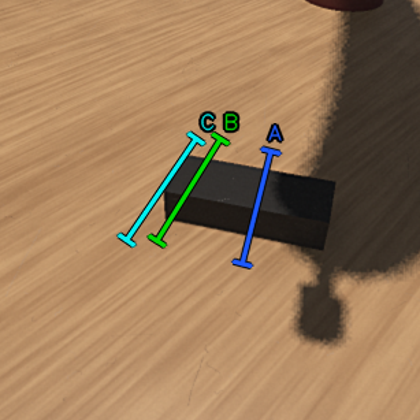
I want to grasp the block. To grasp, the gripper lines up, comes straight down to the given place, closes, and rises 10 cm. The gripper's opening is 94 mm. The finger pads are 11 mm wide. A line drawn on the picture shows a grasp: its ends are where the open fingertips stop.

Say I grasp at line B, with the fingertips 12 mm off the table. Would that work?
Yes.
